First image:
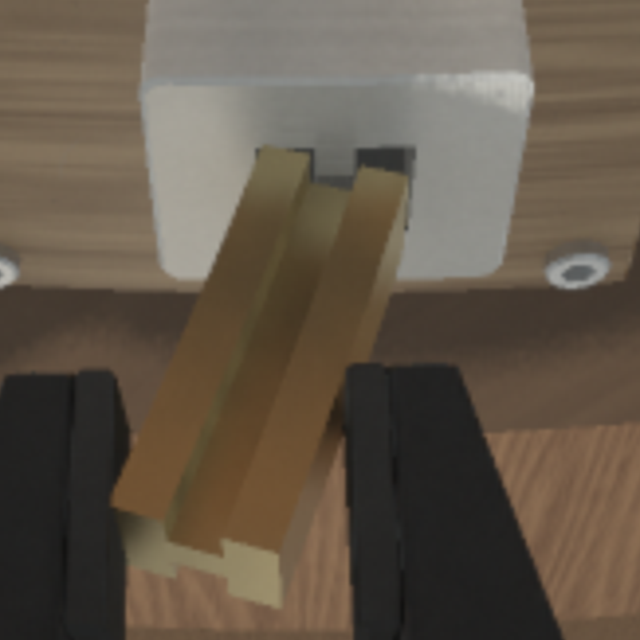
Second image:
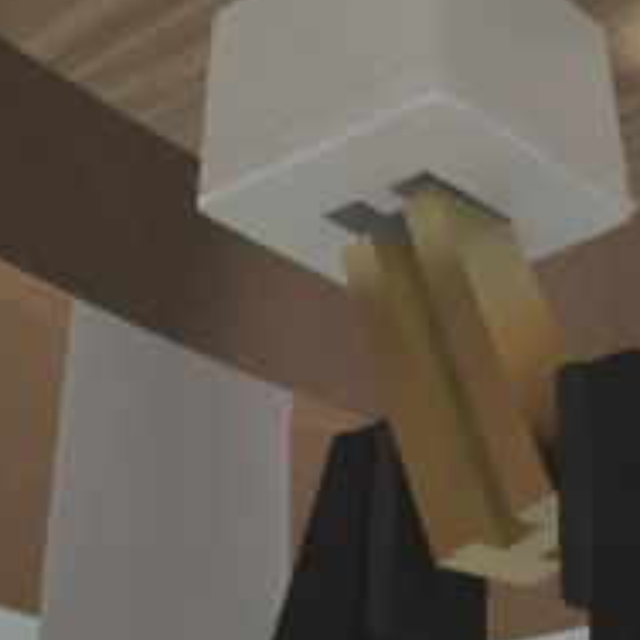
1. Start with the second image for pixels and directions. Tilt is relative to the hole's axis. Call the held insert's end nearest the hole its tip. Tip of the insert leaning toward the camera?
No
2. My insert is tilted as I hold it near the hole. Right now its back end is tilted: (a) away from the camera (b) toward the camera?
b
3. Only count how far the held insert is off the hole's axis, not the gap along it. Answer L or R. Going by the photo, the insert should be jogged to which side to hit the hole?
L
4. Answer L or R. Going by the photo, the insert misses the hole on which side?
R
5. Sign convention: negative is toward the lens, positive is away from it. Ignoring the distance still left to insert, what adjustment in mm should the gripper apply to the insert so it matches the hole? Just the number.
-0.8
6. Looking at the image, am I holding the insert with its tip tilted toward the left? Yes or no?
Yes
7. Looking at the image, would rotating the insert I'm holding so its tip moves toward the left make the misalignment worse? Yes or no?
Yes
